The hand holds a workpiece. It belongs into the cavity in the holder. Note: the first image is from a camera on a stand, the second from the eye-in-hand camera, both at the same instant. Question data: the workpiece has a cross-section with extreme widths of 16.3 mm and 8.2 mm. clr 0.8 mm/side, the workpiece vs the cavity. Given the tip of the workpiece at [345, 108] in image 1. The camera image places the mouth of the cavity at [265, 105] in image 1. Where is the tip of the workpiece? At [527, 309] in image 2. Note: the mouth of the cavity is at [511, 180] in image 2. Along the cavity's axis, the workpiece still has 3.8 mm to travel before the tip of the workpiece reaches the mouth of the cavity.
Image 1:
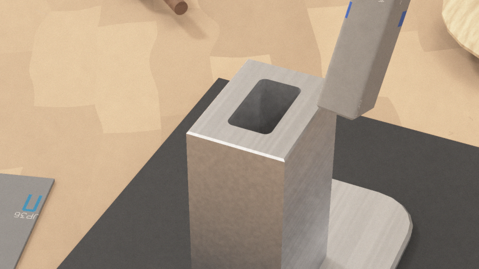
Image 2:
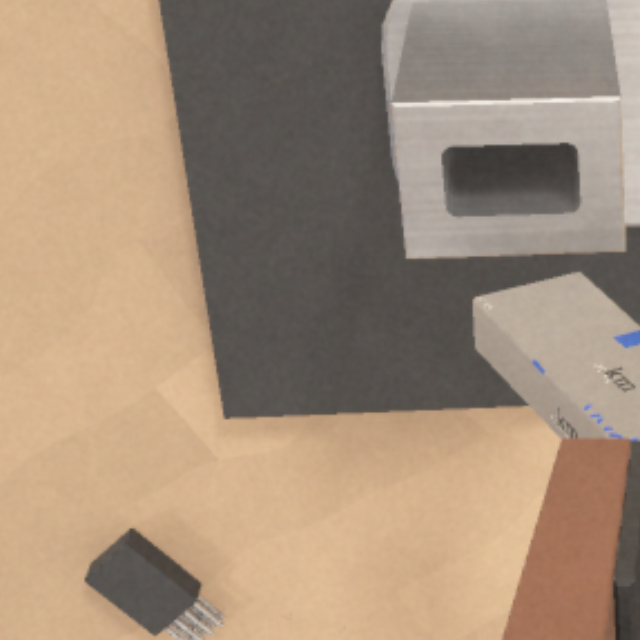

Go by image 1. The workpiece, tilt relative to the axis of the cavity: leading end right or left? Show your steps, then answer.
Leading end at [345, 108]
20 mm back along its center line: [377, 12]
If it were straight, that would be at [352, 21]
The difference has a component of 26.7 px right
At about 5.29 px/mm, that's 26.7 / 5.29 = 5.0 mm
Its rear end leans asin(5.0 / 20) = 14° that way, so its leading end points left
So: Left
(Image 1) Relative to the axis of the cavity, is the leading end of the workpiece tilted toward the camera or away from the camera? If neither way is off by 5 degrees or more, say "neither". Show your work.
If it were straight, the workpiece would be seen about 54° from end-on
It's seen about 77° from end-on
Its rear end leans 77 - 54 = 23° away from the camera, so its leading end points toward the camera
So: Toward
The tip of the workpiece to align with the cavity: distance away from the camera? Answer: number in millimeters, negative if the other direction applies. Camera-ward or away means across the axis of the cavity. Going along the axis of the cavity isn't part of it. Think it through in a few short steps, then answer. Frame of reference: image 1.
Image 1: leading end at [345, 108], cavity at [265, 105]
Image 2: leading end at [527, 309], cavity at [511, 180]
Let g be the gap along the axis, d the offset away from image 1's camera, and s the offset to the right in image 1
s ≈ 16.2 mm
In image 1 it looks -0.2 mm out along the axis: 0.81 g + 0.59 d - 0.03 s = -0.2
In image 2 it looks 2.5 mm across the axis (right is positive): 0.91 d + 0.42 s = 2.5
Solving: g = 3.8 mm, d = -4.7 mm
So: 4.7
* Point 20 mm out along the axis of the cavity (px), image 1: [266, 22]
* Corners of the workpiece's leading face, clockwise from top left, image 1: [317, 107], [339, 96], [371, 108], [351, 120]
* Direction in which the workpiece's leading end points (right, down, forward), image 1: [-0.28, 0.92, 0.27]
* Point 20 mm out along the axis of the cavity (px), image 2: [510, 234]
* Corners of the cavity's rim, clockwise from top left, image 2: [440, 146], [577, 142], [581, 212], [446, 217]
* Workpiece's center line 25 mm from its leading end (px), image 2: [615, 395]
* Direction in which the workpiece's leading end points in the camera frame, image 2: [-0.52, -0.52, 0.67]
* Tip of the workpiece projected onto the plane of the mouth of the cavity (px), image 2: [527, 298]
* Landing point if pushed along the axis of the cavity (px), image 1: [344, 123]
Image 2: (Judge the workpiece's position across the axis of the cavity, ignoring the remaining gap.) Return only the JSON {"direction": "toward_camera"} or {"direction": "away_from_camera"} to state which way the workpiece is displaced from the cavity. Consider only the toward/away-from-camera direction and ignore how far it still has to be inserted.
{"direction": "away_from_camera"}
